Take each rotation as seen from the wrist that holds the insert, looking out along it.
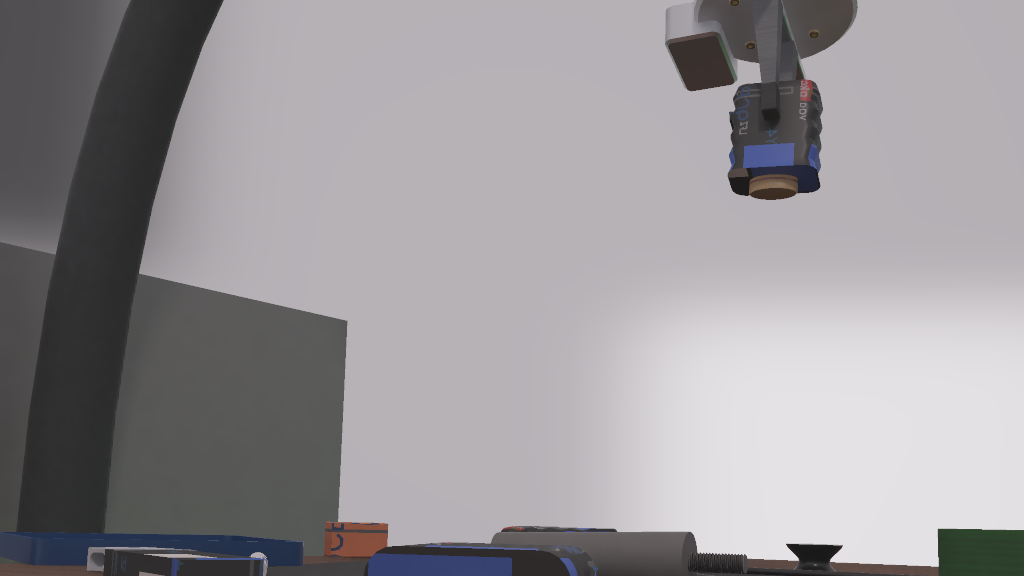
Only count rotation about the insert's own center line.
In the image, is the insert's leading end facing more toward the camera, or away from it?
toward
